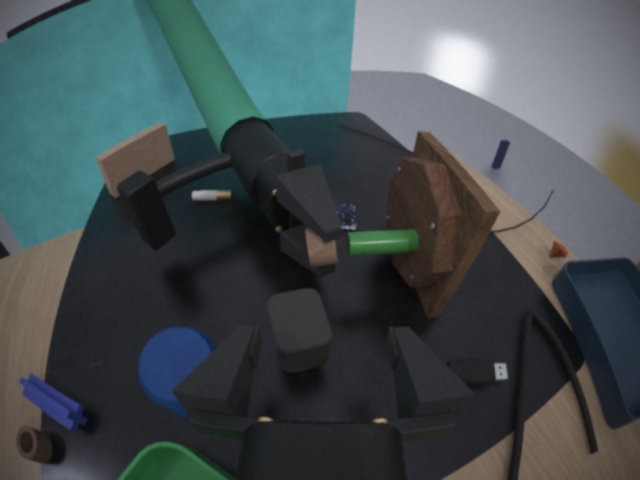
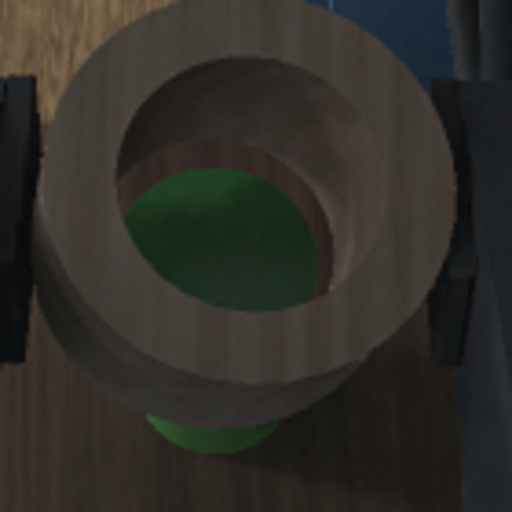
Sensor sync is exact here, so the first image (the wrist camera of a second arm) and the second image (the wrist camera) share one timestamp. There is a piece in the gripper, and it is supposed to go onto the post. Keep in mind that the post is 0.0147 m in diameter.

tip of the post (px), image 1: [347, 244]
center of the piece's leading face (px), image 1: [334, 243]
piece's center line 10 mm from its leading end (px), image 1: [318, 245]
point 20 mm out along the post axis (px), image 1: [315, 245]
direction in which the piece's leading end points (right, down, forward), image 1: [0.99, -0.15, 0.00]
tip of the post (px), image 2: [213, 263]
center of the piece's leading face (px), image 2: [214, 251]
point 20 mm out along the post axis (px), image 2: [212, 185]
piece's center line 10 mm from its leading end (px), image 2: [236, 210]
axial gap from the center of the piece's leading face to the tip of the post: 8.4 mm
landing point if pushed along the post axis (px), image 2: [215, 280]
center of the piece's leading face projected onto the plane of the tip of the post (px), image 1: [347, 242]

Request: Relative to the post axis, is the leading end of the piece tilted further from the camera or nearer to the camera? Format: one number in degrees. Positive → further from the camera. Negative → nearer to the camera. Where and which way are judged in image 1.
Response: -6

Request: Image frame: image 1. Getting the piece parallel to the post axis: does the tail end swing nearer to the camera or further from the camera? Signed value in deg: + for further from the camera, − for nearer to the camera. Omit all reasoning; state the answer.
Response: -6

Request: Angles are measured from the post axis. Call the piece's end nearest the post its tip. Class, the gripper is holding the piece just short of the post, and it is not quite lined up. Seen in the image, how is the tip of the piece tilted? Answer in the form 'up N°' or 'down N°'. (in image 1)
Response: up 6°

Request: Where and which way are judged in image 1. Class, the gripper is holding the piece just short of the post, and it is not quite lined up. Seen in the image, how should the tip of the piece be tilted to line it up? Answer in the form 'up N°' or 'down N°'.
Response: down 6°

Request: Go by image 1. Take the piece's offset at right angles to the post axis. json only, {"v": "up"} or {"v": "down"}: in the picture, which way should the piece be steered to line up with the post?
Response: {"v": "down"}

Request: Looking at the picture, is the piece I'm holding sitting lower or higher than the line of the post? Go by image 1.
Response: higher

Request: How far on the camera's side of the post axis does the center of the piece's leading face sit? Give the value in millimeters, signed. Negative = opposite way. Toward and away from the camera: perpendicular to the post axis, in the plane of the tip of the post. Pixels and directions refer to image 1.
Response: -0.9

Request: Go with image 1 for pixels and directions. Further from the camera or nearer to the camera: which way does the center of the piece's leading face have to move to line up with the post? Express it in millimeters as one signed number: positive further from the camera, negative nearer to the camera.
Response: -0.9

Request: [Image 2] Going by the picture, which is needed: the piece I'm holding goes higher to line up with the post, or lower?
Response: higher

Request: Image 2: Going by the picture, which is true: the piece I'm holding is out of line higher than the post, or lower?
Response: lower
